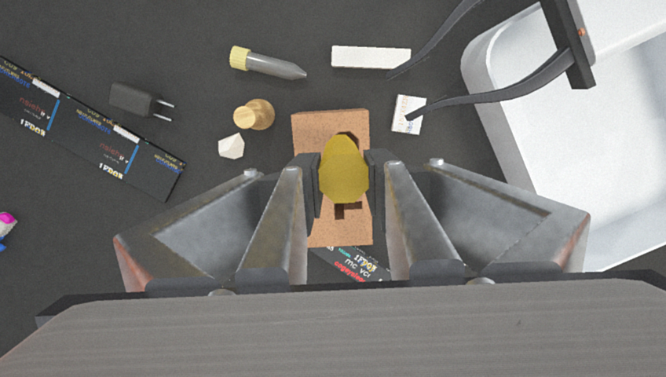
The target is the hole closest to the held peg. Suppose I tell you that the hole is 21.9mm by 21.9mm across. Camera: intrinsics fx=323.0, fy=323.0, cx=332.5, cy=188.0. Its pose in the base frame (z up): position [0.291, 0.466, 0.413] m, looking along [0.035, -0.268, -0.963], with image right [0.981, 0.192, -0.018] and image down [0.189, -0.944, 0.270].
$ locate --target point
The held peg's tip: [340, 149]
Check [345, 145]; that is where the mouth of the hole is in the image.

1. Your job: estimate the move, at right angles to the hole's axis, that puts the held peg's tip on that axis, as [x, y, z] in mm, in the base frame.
[3.7, 1.4, 0.0]
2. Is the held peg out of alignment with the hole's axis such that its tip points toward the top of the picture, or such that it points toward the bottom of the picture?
Down
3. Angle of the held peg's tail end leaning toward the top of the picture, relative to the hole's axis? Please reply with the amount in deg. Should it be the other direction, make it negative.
2
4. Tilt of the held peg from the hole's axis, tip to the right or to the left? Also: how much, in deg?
1° left
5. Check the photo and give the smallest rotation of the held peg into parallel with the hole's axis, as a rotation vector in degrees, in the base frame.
[2, 0, 0]
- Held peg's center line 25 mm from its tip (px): [340, 153]
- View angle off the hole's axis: 8°
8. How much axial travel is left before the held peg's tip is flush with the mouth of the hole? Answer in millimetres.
Unclear when looking along the axis: roughly 0 to 25 mm. A side view would help.
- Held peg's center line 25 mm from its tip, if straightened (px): [340, 154]
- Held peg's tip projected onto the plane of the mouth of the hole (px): [340, 146]
